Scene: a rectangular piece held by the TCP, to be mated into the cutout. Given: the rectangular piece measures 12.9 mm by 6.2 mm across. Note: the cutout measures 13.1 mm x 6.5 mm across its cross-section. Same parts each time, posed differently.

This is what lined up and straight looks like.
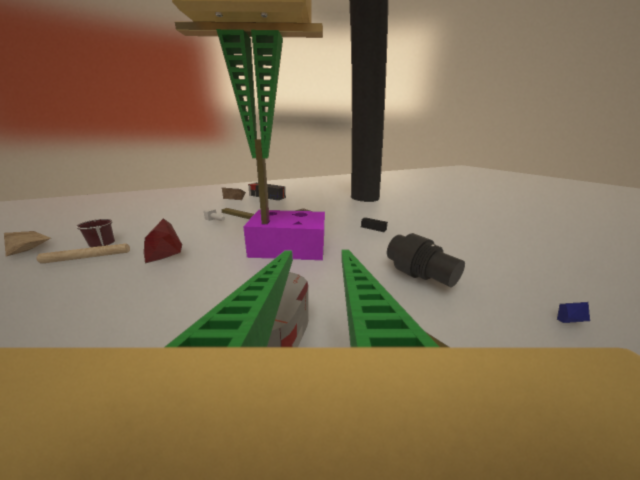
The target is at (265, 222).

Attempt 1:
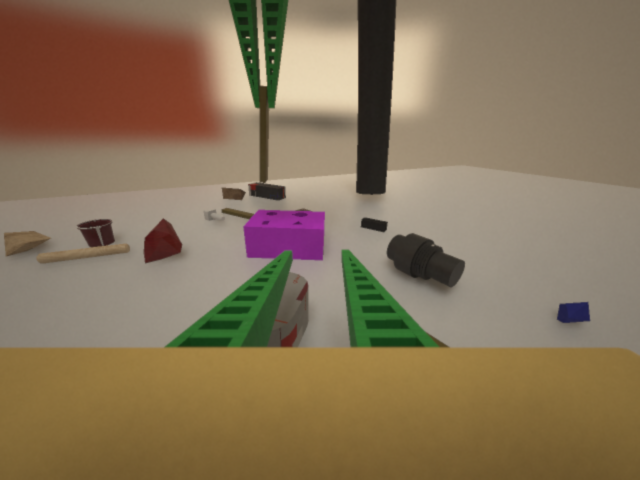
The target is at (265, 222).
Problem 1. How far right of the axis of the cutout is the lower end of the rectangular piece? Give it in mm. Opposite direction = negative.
+1.3

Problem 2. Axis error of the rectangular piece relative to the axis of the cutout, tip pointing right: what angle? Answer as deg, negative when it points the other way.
-4
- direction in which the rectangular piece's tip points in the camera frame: [-0.13, 0.85, 0.51]

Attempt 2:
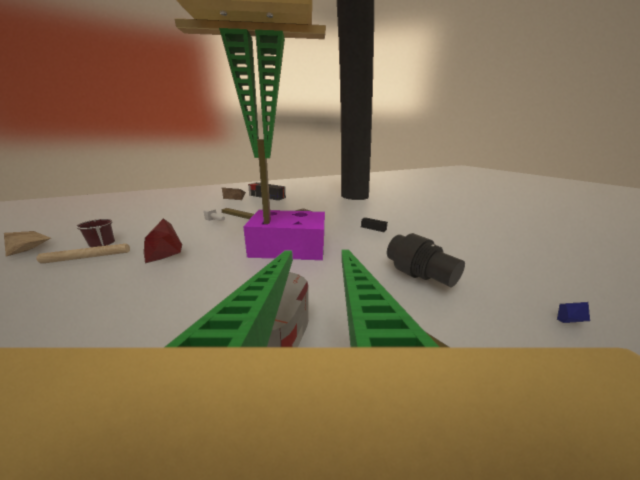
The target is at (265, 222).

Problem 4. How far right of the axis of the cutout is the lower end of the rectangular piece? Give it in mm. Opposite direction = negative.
+2.0

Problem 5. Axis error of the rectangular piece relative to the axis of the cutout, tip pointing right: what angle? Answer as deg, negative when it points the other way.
0
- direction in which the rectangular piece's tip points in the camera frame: [-0.02, 0.91, 0.41]

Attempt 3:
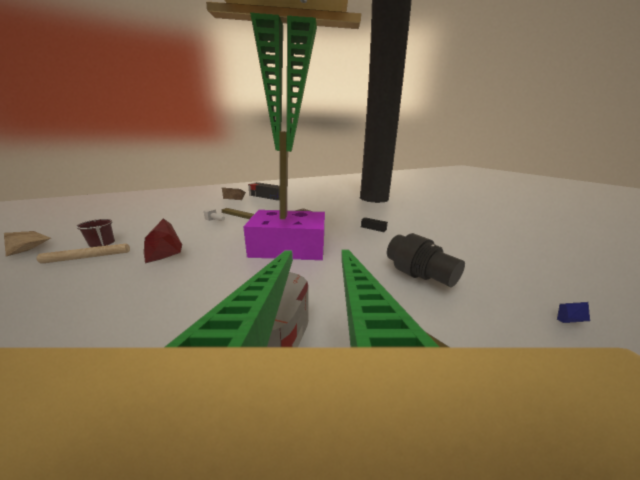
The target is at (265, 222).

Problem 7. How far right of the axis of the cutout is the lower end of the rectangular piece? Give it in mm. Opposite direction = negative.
+19.8

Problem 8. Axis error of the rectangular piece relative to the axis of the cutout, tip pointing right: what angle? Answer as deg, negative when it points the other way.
-3
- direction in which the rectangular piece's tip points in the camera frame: [-0.07, 0.91, 0.42]

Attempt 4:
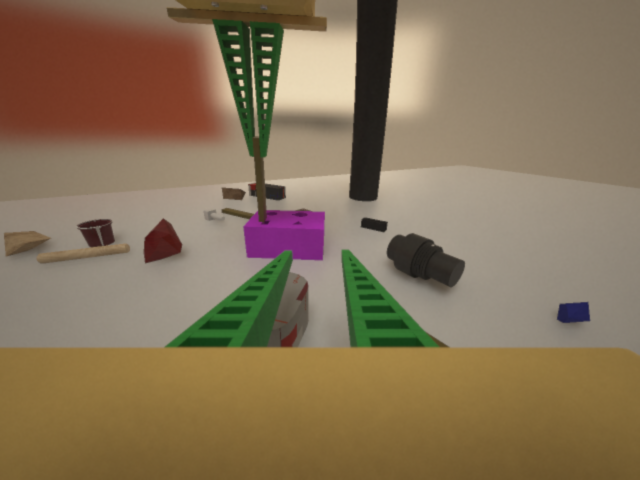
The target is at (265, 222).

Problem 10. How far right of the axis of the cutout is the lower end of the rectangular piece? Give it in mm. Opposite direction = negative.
-2.8

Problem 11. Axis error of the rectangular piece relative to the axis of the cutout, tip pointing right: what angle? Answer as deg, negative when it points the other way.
-1
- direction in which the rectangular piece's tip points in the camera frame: [-0.06, 0.87, 0.49]

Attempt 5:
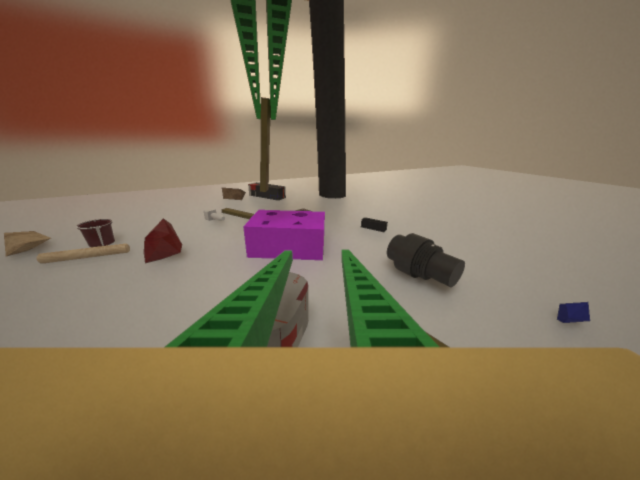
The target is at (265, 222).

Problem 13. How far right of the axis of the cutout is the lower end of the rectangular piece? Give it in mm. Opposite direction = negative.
+1.1

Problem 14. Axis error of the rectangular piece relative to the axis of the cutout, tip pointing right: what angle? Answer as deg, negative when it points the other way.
-5
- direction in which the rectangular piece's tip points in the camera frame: [-0.12, 0.88, 0.46]

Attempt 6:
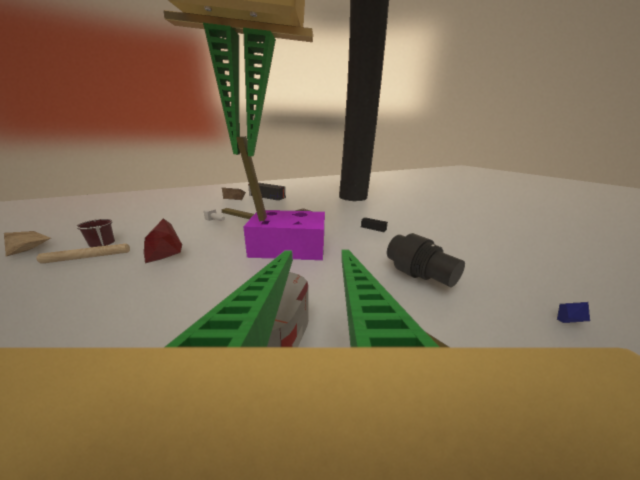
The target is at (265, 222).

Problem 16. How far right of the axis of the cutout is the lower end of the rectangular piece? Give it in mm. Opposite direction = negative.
-2.5

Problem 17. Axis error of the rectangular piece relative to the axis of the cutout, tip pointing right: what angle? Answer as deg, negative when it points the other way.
+10
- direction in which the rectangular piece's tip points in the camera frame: [0.16, 0.91, 0.39]

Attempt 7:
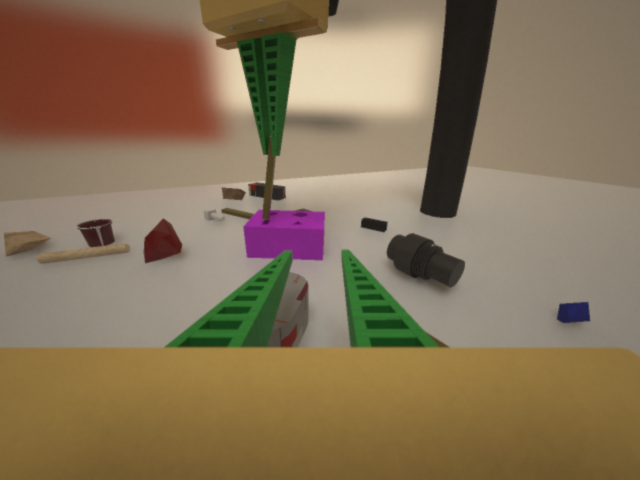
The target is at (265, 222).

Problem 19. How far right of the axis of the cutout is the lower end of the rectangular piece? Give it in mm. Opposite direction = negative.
+0.5

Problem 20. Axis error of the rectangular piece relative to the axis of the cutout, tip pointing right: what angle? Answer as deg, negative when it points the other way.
-9
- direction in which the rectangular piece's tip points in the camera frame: [-0.13, 0.98, 0.16]
